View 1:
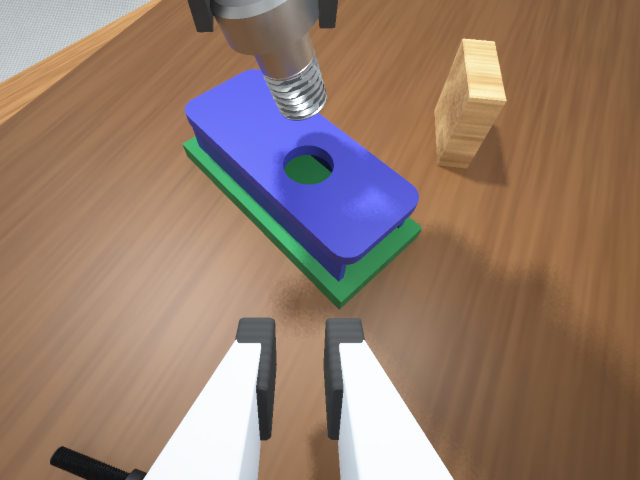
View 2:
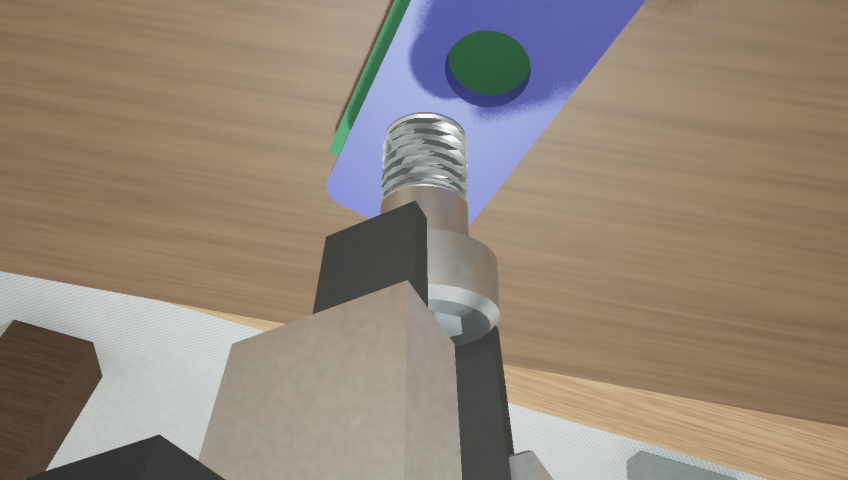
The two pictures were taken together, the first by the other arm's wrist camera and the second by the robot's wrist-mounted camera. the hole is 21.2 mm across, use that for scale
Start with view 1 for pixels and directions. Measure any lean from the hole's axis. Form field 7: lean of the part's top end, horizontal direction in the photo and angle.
Left, 16°

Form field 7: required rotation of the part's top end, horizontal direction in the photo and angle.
Right, 16°
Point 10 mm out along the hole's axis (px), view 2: (483, 92)
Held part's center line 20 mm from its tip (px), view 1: (286, 59)
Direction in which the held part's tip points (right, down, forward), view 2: [0.02, -0.87, 0.49]

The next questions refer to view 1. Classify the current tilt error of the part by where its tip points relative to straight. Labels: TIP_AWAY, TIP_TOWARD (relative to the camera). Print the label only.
TIP_AWAY
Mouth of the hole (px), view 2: (487, 70)
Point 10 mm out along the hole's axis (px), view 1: (308, 147)

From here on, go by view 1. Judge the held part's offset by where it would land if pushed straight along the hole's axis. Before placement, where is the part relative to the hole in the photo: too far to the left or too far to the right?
It's too far to the left.

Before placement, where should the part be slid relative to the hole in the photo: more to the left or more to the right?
It should be slid more to the right.
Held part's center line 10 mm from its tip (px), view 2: (424, 171)
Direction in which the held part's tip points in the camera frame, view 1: [0.26, 0.44, 0.86]
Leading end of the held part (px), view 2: (425, 137)
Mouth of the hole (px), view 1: (308, 164)
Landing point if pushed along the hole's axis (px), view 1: (303, 139)
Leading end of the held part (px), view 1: (303, 103)
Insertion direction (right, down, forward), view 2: [0.17, -0.71, 0.68]
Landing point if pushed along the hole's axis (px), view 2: (437, 92)

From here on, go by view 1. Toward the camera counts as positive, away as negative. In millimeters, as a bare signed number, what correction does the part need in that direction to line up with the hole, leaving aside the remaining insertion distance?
14.2

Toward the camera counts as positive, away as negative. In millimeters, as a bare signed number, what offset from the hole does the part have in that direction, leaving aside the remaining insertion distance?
-14.2
